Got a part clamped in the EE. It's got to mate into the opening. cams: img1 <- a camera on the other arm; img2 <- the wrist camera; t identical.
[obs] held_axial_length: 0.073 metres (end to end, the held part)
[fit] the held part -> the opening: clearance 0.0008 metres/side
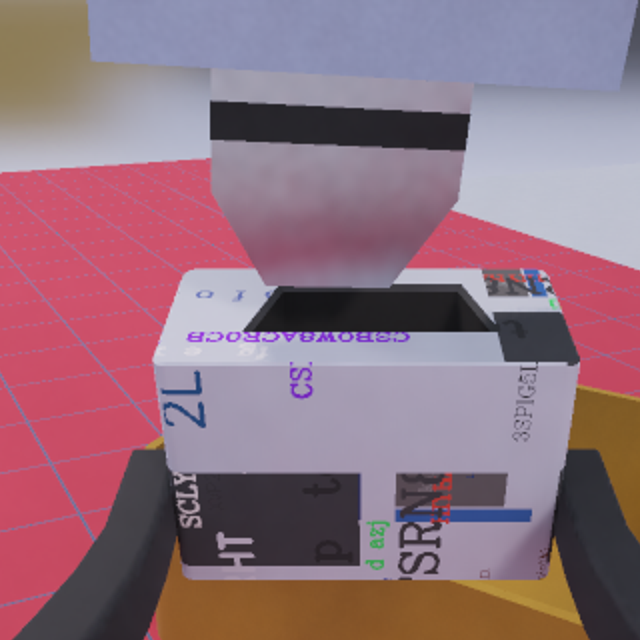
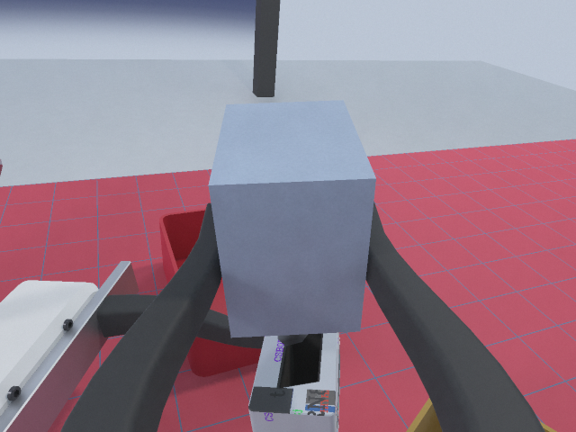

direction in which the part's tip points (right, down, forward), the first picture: [-0.08, 0.85, 0.53]
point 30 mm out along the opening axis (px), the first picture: (372, 45)
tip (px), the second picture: (293, 329)
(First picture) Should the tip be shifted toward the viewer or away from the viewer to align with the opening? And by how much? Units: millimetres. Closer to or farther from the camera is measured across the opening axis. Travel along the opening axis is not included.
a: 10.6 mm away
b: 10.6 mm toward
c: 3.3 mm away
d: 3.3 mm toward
c
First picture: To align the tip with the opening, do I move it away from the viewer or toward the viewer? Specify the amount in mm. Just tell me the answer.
3.3 mm away
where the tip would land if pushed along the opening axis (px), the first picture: (325, 319)
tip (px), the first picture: (324, 278)
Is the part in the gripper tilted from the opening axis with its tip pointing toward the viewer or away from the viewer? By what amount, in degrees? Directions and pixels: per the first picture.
3.7° toward
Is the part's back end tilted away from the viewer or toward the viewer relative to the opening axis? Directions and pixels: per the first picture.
away
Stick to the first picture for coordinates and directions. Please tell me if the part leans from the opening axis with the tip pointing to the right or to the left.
left
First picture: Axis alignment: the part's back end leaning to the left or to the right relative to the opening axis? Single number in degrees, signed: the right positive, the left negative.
4.7
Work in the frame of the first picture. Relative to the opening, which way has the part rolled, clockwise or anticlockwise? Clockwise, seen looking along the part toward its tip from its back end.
anticlockwise
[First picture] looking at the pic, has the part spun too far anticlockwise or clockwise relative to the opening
anticlockwise
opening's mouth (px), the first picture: (370, 307)
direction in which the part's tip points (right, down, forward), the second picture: [0.02, 0.82, 0.57]
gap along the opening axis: 5.3 mm
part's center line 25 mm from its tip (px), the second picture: (291, 275)
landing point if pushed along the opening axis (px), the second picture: (294, 340)
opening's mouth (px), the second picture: (302, 352)
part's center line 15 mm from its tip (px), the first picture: (333, 146)
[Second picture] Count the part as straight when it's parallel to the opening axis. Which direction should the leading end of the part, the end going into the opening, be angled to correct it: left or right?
right
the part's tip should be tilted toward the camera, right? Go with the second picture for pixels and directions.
yes
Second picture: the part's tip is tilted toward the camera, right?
no
